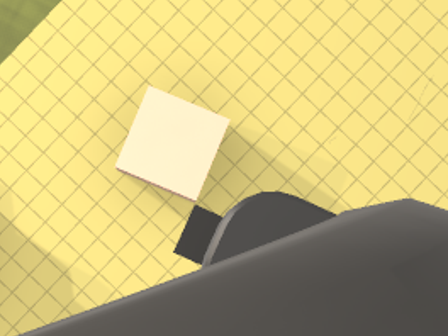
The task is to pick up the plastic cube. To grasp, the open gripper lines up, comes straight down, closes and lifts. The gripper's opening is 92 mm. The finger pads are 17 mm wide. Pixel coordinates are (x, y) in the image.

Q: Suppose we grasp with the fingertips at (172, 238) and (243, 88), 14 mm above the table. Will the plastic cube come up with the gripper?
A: Yes.
